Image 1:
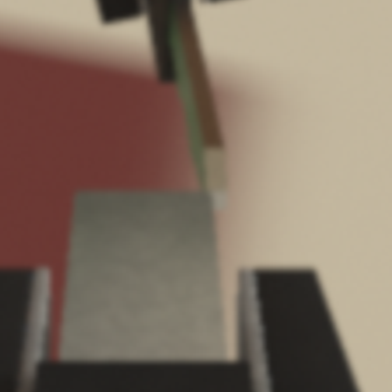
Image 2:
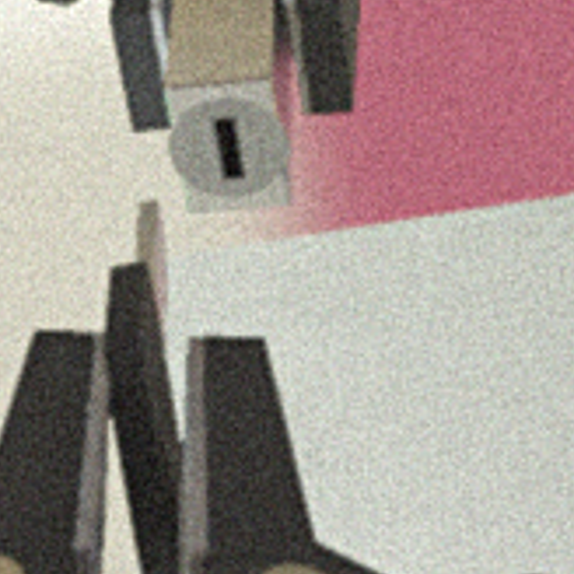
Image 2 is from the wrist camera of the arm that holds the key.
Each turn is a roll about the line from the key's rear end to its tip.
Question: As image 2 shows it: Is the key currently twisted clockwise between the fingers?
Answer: No

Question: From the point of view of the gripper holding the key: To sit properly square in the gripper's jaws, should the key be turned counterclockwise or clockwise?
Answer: Clockwise

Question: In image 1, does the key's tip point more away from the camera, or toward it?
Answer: Toward

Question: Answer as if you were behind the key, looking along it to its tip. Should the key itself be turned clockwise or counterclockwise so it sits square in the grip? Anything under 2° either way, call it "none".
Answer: Clockwise
